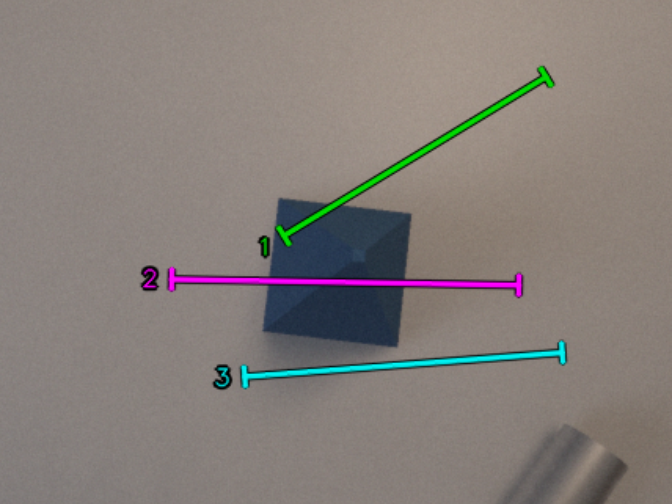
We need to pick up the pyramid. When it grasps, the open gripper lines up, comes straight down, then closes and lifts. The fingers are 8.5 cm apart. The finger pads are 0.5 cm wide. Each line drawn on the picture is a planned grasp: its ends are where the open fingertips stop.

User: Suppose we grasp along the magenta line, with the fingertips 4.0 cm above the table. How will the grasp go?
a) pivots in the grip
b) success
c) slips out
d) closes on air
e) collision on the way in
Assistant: b
